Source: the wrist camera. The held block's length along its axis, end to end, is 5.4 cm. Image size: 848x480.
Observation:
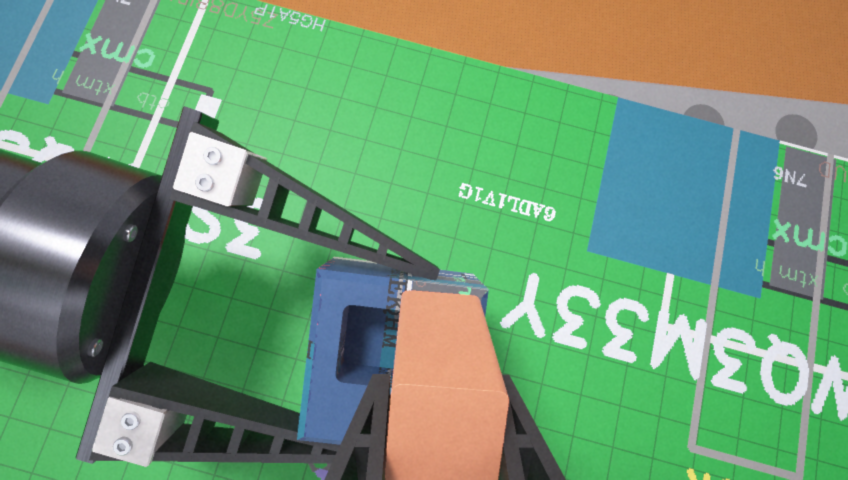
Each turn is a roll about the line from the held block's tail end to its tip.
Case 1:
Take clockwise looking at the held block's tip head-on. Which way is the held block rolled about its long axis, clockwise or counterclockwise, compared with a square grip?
Counterclockwise
